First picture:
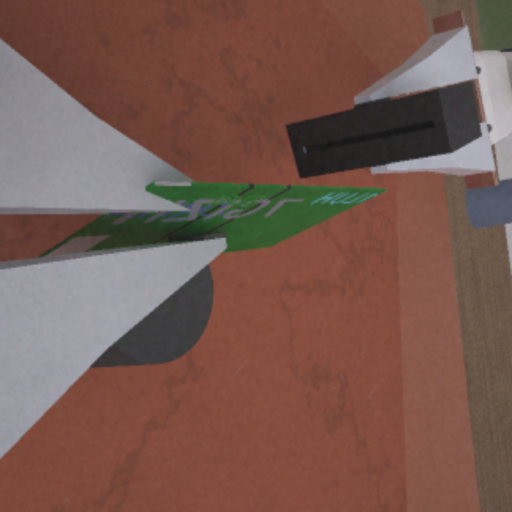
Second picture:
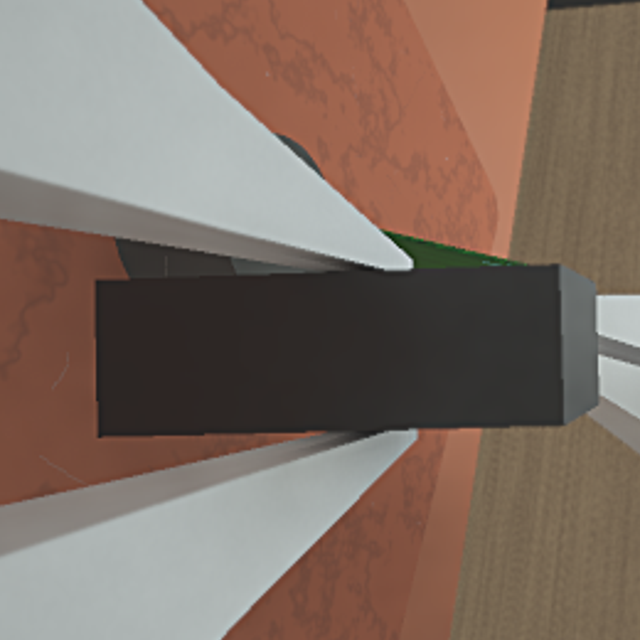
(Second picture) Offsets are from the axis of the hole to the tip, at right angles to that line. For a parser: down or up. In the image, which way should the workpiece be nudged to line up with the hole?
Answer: down
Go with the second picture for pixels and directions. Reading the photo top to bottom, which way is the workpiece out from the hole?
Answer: Toward the top
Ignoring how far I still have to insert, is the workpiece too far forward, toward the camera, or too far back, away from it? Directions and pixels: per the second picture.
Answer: It's too far back.
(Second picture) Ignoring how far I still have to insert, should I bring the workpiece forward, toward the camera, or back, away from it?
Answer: I should bring it forward.
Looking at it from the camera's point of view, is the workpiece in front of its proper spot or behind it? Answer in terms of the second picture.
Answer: behind
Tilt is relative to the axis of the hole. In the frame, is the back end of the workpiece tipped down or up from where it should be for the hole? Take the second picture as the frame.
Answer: down
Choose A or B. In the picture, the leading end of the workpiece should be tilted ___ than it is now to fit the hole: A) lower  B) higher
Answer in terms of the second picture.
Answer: A
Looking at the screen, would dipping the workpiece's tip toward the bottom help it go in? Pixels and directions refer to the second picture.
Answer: Yes
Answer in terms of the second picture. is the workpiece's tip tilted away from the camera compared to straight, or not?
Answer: yes
